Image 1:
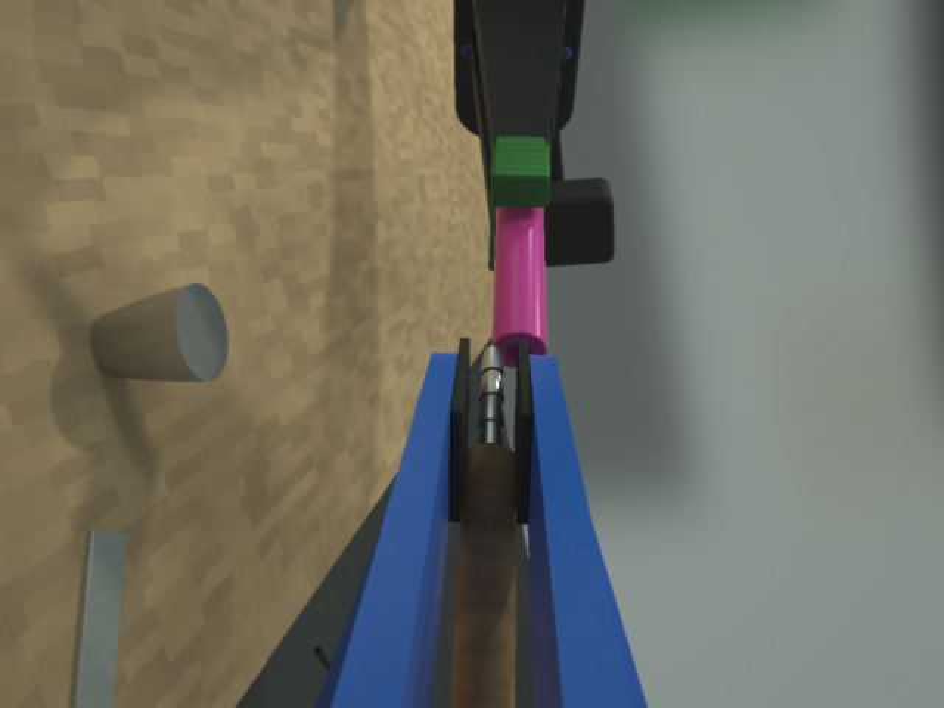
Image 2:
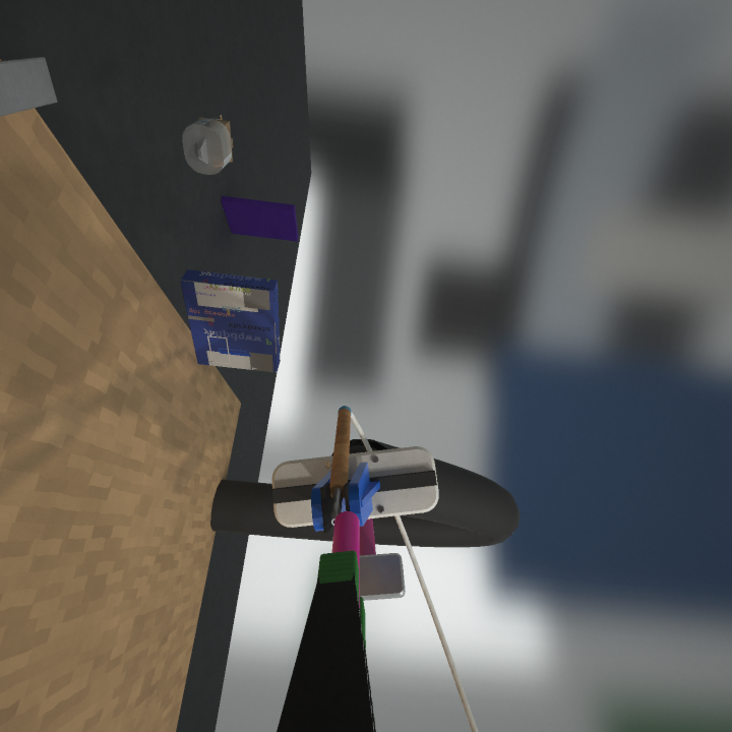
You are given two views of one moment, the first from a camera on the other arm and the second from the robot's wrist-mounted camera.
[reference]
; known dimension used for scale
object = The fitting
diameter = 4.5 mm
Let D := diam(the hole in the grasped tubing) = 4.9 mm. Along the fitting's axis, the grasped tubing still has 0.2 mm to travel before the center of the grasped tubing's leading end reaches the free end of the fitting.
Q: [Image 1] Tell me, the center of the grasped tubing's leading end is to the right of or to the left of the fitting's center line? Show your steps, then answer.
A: Leading end at (519, 351), fitting at (493, 352)
Gap along the axis ≈ 0.2 mm
Pushed straight on, it lands at (519, 352)
Its miss has a component of 25.6 px to the right
Scale that way ≈ 5.35 px/mm
Offset = 25.6 / 5.35 = 4.8 mm
So: Right

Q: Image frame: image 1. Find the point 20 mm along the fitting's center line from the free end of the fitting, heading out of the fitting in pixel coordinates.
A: (495, 278)

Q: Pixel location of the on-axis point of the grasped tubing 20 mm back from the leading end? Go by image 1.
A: (519, 277)

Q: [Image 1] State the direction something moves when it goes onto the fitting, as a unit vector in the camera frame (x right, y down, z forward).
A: [-0.04, 0.74, -0.67]

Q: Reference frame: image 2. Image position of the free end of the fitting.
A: (335, 522)

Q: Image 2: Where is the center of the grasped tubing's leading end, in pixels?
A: (346, 521)

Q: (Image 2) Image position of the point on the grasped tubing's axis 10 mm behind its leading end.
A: (346, 536)

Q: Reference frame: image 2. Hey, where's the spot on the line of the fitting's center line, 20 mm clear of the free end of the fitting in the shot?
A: (332, 554)

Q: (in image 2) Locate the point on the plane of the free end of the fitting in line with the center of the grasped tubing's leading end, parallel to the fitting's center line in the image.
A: (346, 521)
